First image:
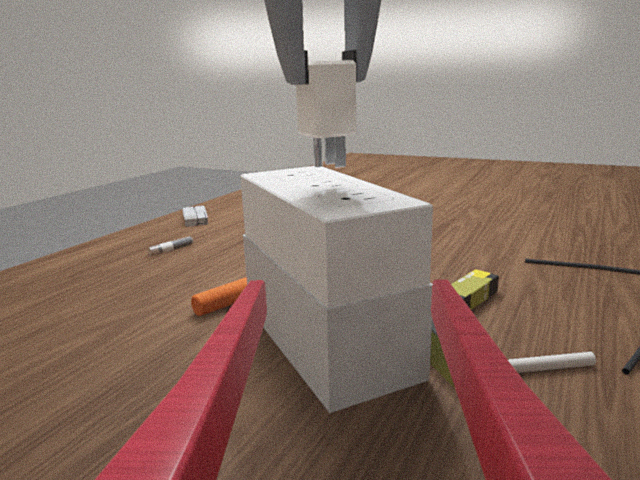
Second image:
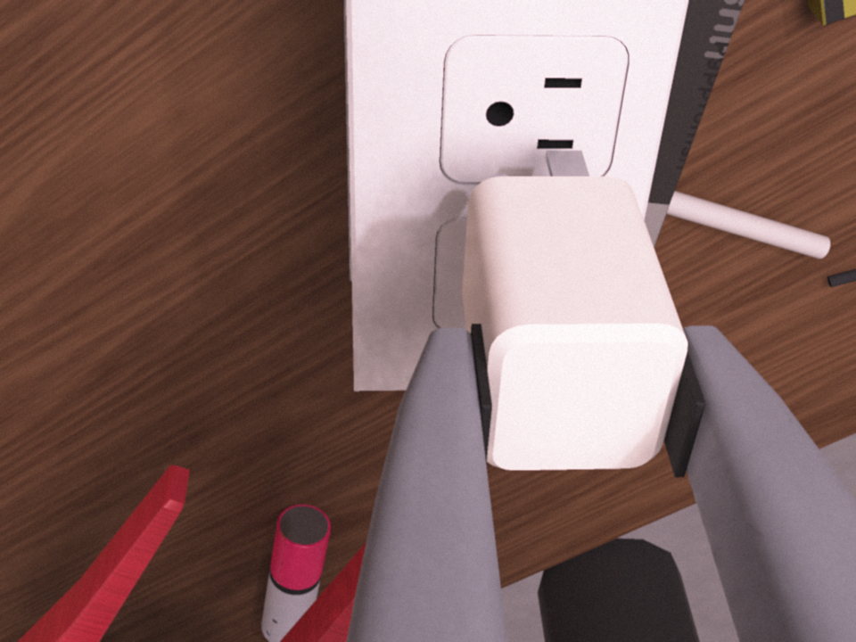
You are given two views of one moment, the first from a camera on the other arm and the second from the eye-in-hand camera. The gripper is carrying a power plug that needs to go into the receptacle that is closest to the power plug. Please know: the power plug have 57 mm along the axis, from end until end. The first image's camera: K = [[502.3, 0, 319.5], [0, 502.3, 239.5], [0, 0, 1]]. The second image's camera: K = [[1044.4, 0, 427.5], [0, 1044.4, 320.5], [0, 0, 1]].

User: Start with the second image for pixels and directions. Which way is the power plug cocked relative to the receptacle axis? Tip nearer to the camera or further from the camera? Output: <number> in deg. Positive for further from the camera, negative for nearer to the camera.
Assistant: 0
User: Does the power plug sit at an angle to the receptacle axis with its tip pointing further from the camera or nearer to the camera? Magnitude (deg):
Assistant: 0 deg
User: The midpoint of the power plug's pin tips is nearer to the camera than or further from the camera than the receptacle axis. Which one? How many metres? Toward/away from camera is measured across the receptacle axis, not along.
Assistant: 0.0066 m further
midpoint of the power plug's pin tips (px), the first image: [327, 166]
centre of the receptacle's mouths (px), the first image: [324, 184]
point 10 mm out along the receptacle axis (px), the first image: [323, 167]
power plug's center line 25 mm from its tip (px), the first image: [326, 121]
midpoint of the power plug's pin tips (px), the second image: [530, 183]
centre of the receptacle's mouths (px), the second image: [531, 114]
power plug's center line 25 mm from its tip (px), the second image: [550, 268]
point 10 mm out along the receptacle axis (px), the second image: [538, 142]
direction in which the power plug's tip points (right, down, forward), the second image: [-0.05, -0.65, 0.76]
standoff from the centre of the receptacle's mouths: 0.0121 m
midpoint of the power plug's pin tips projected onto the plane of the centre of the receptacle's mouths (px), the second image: [523, 147]
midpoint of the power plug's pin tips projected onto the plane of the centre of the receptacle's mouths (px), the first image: [328, 186]
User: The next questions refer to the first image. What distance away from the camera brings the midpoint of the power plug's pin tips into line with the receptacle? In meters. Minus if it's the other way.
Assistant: 0.0069
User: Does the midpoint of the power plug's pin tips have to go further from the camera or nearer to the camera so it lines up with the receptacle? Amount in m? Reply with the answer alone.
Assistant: 0.0069 m further
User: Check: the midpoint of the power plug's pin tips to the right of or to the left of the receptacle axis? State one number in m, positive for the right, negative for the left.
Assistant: 0.0022
